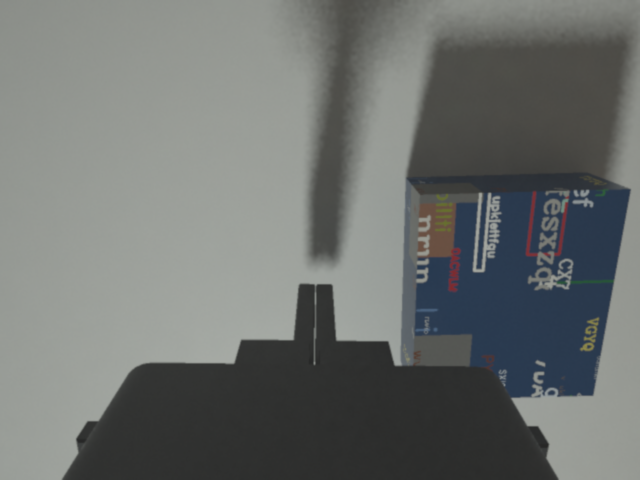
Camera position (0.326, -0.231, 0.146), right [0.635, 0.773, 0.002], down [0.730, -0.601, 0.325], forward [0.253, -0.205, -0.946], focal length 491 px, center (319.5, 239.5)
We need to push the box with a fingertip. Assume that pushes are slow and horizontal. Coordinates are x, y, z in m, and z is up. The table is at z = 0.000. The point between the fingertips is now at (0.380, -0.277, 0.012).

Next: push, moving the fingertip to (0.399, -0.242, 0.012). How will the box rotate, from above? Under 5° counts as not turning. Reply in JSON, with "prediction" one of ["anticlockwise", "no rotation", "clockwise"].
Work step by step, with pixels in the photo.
The push goes from (315, 316) to (444, 294).
In the photo, it goes mostly right.
The center of mass is at (499, 286).
The push's line passes through the center of mass.
Pushing right, through the center of mass, slides it with almost no turn.
Answer: {"prediction": "no rotation"}

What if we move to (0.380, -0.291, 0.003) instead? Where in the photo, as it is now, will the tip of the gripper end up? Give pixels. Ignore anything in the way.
(282, 327)

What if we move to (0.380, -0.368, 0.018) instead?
(104, 479)
